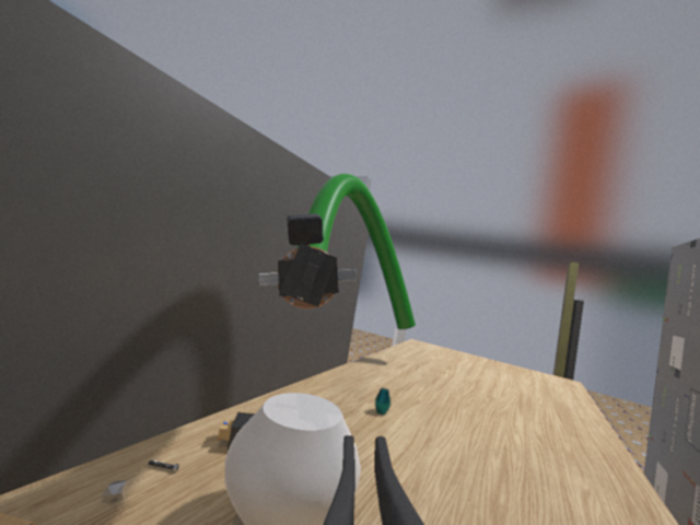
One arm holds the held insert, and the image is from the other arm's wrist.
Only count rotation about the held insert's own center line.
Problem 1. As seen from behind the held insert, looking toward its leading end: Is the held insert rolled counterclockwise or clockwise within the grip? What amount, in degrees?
24 deg counterclockwise
